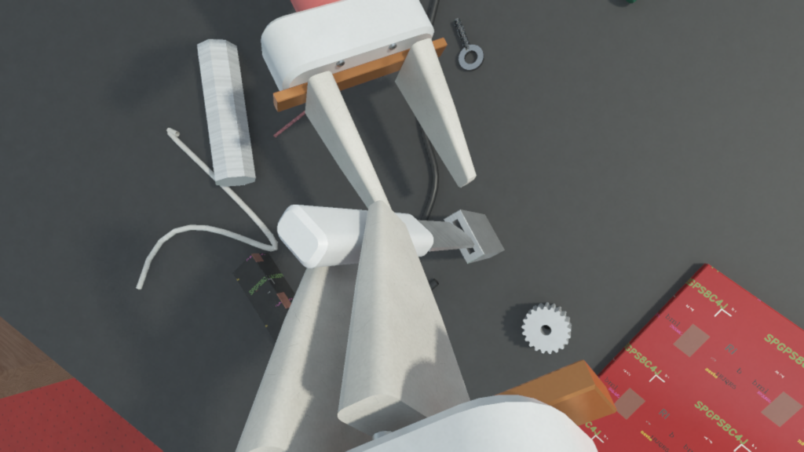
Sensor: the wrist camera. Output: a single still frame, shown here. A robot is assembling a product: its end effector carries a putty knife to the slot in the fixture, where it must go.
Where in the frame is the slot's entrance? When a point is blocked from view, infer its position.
(463, 236)

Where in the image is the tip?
(465, 234)

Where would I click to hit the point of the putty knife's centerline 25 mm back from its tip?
(449, 234)

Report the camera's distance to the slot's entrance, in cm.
26.9 cm

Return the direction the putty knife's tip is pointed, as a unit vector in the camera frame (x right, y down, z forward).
[0.49, 0.03, 0.87]

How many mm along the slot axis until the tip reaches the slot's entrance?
Can't tell exactly when looking along the axis: roughly 0 to 25 mm. A side view would settle it.

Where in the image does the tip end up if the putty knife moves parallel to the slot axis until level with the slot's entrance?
(466, 234)

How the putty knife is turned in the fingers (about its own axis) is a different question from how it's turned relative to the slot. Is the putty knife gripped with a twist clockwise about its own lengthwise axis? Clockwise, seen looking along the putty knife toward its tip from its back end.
No

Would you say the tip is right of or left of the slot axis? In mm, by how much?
2.1 mm right

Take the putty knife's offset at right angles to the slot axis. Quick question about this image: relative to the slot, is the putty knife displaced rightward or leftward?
It's displaced rightward.

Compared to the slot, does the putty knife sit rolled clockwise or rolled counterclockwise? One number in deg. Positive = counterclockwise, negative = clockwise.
+21

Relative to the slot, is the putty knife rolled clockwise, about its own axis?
No

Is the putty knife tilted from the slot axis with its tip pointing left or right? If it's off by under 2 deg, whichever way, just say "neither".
Right

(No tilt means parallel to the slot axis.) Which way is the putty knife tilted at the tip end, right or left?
Right

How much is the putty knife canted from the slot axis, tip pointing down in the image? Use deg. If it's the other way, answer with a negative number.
0
